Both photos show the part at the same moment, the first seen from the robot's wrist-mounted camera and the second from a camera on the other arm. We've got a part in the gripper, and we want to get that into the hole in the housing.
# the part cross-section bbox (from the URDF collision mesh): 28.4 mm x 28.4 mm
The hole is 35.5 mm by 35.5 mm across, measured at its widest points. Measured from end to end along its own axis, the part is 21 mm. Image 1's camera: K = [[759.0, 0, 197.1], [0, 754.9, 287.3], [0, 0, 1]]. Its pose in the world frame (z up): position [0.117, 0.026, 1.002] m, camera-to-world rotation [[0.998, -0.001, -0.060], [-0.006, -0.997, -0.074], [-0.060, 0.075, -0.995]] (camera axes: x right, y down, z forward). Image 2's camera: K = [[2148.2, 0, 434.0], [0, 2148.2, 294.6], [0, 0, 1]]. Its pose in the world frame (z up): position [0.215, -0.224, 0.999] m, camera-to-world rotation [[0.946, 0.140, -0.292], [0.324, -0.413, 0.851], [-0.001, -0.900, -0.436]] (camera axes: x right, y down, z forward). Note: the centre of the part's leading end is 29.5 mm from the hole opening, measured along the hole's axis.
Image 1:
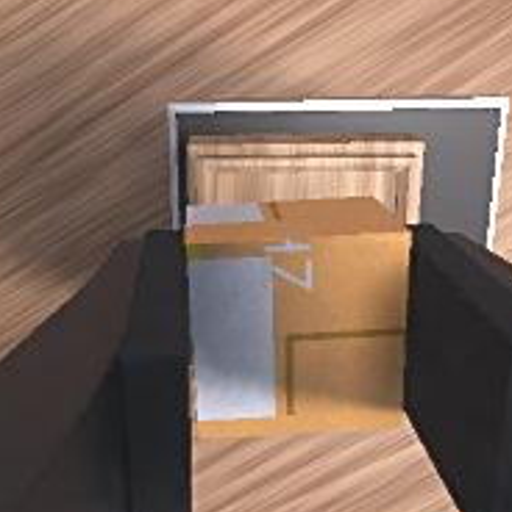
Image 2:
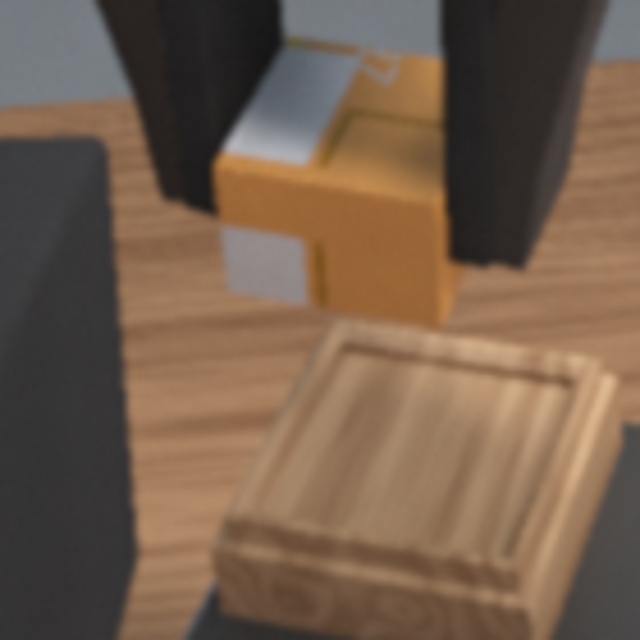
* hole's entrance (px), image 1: (303,263)
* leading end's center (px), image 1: (281,288)
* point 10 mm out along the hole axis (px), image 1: (307,279)
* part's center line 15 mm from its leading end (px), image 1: (293,324)
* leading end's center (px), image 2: (367,240)
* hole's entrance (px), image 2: (417,435)
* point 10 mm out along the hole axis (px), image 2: (410,382)
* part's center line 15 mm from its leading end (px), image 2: (361,150)
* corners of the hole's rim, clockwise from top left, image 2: (341,333), (575,370), (502,550), (250,504)
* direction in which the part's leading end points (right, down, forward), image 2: [0.02, 0.74, 0.67]
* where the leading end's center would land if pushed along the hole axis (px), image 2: (389,403)
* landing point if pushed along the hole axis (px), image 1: (273,237)
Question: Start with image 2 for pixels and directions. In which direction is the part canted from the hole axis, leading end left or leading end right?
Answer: left
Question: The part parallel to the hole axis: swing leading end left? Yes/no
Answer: no
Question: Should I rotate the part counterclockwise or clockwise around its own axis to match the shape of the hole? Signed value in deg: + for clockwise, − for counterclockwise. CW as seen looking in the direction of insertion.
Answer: +2
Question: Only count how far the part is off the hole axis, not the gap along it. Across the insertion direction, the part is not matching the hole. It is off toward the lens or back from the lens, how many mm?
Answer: Back from the lens, 7.2 mm.
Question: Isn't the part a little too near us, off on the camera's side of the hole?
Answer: No
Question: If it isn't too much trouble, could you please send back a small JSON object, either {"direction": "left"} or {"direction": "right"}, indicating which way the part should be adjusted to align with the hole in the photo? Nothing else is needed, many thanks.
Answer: {"direction": "right"}
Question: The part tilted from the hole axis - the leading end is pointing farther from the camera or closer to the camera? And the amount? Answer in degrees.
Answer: 2° farther
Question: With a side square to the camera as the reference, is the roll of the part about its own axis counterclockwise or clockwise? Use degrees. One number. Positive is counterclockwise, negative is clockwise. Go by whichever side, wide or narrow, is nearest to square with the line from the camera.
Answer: -20
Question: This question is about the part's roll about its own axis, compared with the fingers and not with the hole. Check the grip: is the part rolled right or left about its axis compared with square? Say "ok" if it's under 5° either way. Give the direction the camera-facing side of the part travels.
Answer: ok
